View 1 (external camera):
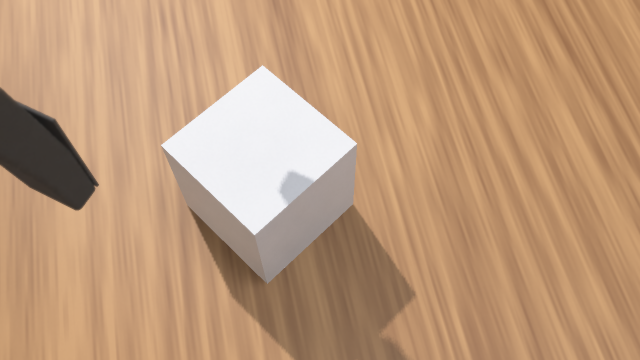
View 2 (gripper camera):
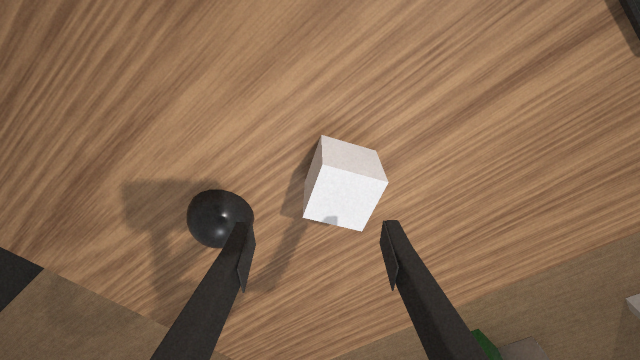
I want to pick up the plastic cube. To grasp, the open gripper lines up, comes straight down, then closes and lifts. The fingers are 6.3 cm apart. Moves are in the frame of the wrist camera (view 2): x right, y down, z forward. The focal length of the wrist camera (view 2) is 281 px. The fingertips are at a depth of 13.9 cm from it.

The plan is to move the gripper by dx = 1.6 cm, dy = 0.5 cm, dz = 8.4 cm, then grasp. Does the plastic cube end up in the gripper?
No.

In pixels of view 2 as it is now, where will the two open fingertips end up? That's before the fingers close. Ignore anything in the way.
(298, 219) and (378, 219)

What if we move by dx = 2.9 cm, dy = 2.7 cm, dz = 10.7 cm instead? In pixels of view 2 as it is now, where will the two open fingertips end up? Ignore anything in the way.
(316, 241) and (388, 240)

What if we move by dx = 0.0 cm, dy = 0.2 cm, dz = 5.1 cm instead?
(271, 222) and (364, 221)

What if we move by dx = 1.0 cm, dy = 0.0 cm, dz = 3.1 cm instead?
(282, 223) and (386, 222)

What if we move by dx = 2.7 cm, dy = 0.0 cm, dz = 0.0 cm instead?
(307, 233) and (434, 232)

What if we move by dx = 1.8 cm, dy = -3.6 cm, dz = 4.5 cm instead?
(297, 165) and (393, 164)

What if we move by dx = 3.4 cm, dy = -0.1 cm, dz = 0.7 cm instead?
(323, 228) and (444, 226)

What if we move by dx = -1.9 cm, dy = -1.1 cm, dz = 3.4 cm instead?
(236, 205) and (338, 204)

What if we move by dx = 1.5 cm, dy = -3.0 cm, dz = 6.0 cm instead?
(295, 175) and (383, 174)
